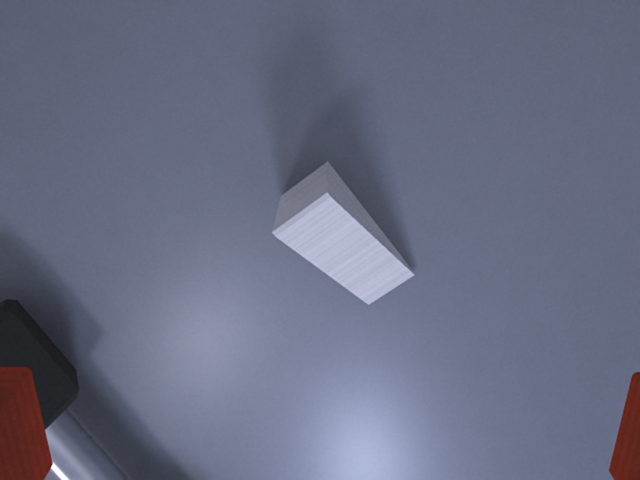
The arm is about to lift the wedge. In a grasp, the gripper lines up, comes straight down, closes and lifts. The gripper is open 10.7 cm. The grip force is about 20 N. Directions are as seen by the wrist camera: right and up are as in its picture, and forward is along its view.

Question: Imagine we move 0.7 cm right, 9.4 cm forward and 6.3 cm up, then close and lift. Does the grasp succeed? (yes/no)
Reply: no
